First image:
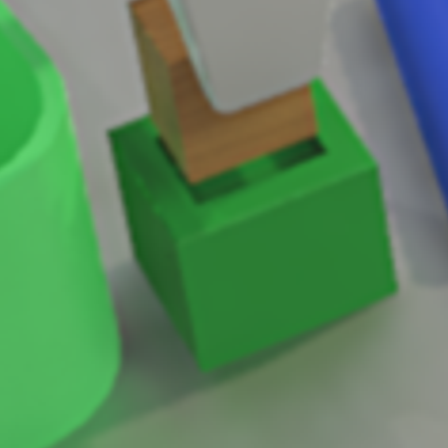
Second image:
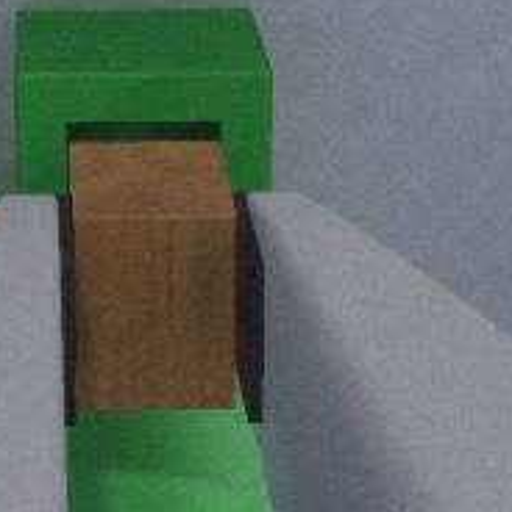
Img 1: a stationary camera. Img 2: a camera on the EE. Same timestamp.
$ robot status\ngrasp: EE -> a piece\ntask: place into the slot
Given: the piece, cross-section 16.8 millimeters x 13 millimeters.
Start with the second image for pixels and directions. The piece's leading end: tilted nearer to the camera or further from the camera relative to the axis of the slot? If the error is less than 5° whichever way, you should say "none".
none
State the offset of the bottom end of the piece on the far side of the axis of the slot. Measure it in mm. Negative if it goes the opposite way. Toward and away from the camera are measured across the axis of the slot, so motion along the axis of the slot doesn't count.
0.3
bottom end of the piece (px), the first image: [234, 126]
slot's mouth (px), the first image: [240, 145]
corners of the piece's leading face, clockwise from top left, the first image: [150, 118], [276, 69], [318, 133], [191, 184]
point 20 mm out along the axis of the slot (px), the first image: [218, 26]
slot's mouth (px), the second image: [143, 214]
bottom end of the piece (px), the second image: [144, 231]
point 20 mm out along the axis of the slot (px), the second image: [154, 295]
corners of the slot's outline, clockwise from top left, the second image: [65, 122], [221, 120], [219, 305], [67, 306]
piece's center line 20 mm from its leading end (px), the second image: [154, 315]
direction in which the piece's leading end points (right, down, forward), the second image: [-0.01, -0.27, 0.96]
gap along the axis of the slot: 3.4 mm
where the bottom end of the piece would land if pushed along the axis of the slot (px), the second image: [142, 218]
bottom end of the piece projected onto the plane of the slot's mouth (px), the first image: [237, 145]
